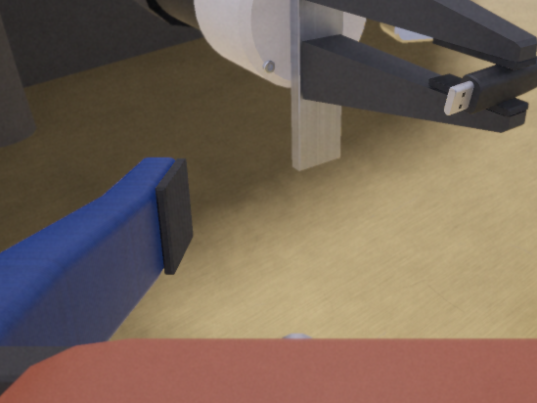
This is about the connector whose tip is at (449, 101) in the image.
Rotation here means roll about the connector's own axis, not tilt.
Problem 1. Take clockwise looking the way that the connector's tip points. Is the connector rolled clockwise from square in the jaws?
No
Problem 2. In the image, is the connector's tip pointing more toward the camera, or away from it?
Toward
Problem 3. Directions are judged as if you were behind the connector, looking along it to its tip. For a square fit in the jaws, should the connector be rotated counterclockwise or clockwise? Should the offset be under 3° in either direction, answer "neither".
Clockwise
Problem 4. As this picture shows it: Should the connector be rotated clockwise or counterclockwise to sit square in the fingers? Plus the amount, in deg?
12.4° counterclockwise
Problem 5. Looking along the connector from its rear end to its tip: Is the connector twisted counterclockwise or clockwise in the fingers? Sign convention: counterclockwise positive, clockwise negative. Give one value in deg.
12.4
